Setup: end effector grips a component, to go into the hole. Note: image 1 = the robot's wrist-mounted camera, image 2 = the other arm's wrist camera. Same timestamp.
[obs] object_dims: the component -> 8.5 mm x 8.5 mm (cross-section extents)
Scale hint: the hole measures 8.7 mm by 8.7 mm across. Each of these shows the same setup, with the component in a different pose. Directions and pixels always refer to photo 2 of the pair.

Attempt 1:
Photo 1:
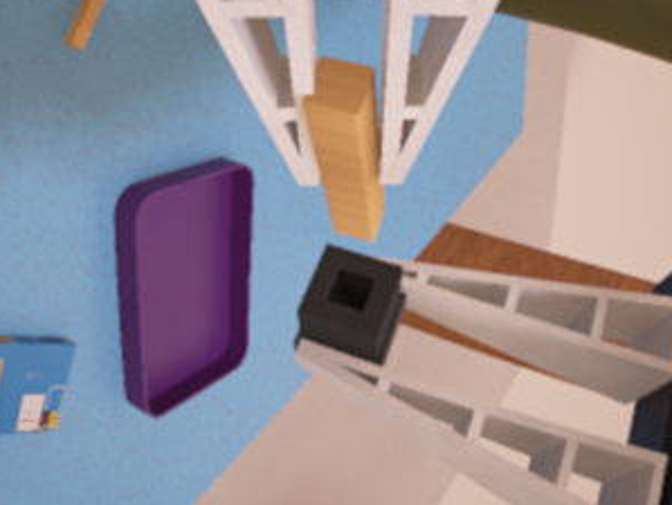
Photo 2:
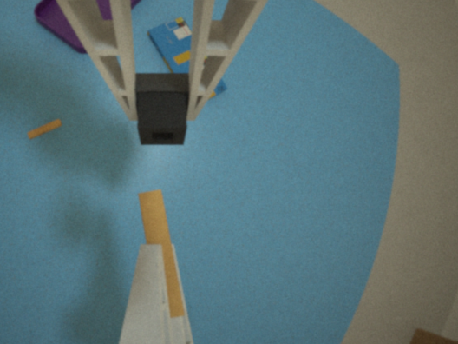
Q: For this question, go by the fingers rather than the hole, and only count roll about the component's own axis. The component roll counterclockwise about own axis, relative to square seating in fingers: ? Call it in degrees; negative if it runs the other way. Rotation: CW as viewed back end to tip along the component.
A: -18
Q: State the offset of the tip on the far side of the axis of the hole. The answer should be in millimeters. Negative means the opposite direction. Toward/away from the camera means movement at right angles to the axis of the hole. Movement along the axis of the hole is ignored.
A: -0.3
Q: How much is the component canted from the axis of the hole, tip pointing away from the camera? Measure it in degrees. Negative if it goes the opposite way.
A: 0
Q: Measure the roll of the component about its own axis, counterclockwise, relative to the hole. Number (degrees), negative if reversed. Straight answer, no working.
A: 2
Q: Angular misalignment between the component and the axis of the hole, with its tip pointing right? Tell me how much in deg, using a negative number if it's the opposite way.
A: -10
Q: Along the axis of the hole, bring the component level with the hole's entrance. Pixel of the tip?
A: (151, 136)
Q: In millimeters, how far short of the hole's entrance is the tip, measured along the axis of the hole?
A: 22.7 mm

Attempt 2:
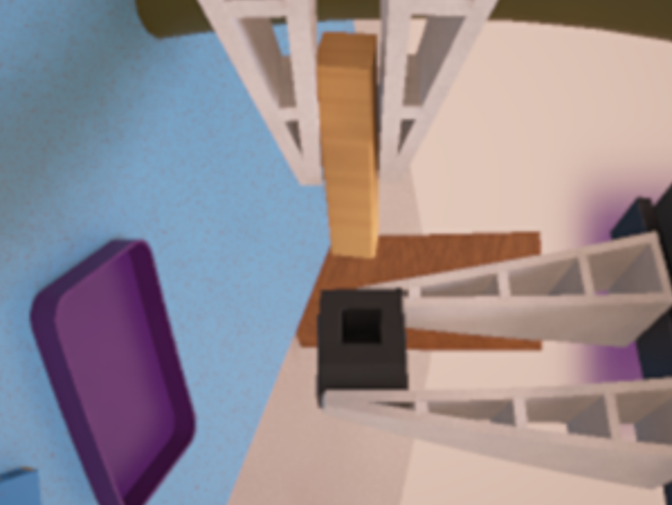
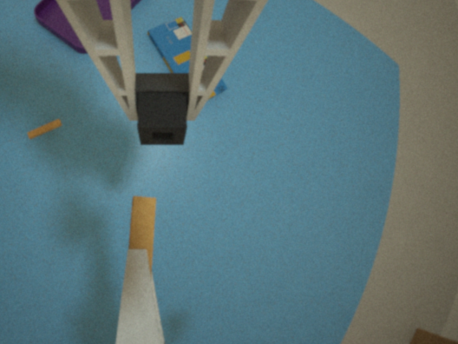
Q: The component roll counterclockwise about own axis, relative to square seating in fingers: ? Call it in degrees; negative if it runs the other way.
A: -9
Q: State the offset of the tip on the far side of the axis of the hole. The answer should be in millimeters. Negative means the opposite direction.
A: 1.3
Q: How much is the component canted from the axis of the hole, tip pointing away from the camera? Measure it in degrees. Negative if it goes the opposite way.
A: -1
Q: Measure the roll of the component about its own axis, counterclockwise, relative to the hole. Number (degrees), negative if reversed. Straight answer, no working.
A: -9
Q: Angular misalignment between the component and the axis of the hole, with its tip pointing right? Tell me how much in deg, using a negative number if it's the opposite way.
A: 3
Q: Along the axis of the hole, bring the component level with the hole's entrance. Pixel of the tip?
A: (145, 138)
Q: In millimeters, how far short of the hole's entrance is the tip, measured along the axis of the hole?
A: 24.5 mm

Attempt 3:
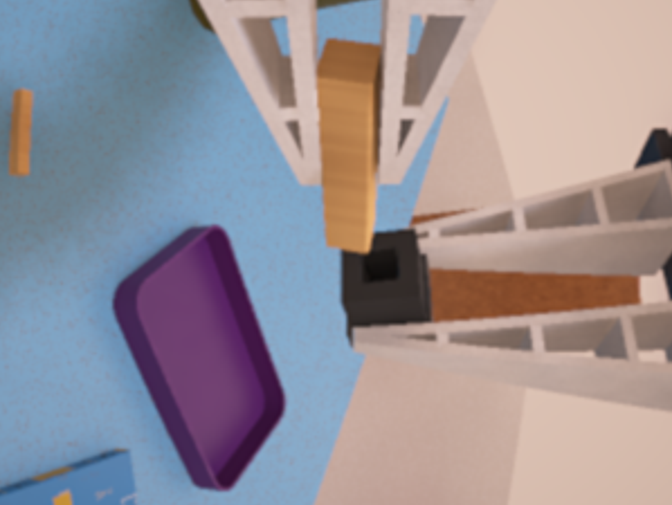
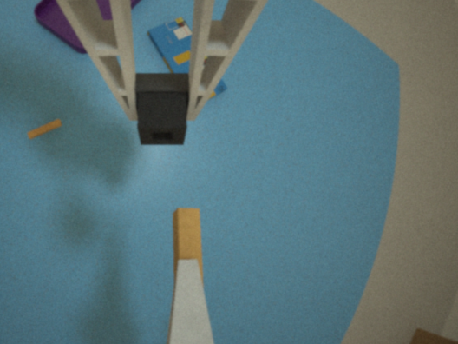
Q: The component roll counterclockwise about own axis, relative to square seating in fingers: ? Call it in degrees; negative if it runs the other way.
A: -11
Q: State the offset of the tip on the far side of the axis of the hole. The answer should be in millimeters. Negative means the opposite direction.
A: 2.1
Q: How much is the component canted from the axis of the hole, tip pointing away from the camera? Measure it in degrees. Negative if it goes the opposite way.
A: 10
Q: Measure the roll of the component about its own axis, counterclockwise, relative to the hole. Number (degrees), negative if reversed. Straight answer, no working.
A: -11
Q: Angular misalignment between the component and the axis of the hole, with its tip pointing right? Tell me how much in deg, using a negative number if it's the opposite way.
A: -1
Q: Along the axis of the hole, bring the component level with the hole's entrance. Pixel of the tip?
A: (183, 138)
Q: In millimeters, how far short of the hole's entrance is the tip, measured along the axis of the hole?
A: 29.4 mm
